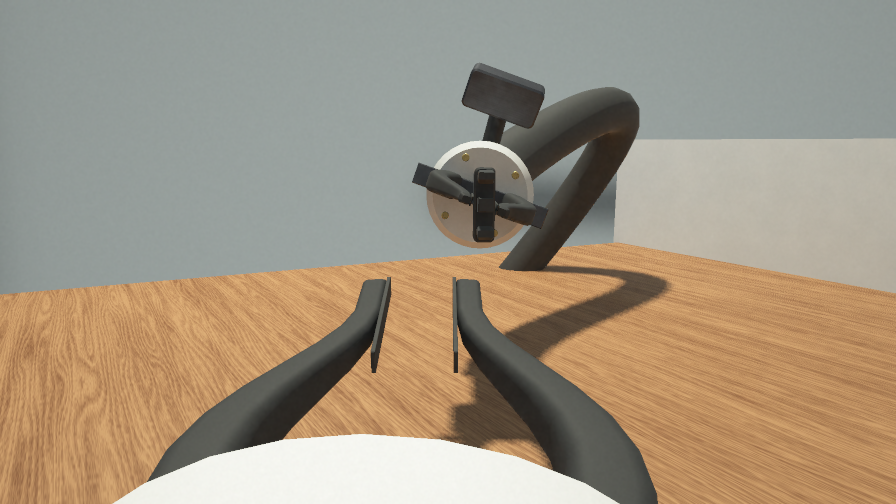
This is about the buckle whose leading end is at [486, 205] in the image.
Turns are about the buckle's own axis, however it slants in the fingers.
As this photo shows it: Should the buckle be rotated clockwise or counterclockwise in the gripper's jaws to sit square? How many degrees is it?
Clockwise, 19°

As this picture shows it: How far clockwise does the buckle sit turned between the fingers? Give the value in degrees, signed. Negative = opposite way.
-19

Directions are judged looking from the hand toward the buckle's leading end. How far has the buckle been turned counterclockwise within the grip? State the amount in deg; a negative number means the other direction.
-19

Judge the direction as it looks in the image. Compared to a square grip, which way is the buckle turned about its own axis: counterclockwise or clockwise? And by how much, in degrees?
Counterclockwise, 19°
